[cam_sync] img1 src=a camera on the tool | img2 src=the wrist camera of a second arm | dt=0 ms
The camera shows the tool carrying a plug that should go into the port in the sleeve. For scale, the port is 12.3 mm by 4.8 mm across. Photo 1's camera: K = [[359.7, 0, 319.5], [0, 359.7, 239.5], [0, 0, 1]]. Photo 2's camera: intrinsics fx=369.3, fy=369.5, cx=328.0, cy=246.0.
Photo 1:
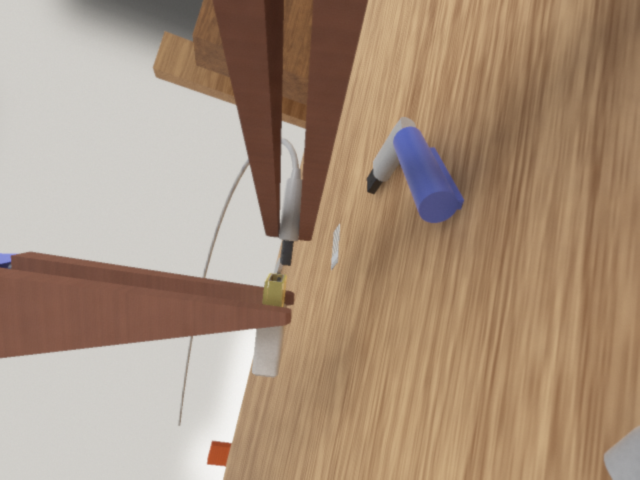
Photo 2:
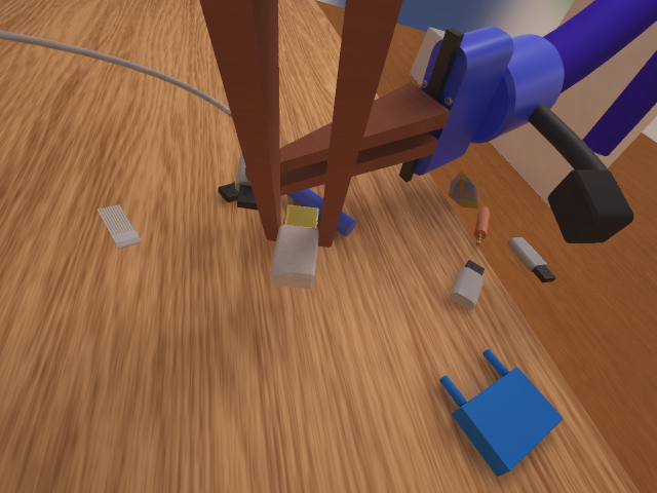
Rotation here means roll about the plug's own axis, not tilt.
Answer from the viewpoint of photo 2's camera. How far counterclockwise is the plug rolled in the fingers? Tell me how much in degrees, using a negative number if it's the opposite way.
-9.3

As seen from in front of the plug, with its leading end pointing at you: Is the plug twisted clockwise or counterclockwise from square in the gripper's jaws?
Clockwise

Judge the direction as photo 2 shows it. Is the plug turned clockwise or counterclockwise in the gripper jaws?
Clockwise

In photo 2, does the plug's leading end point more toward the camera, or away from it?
Toward
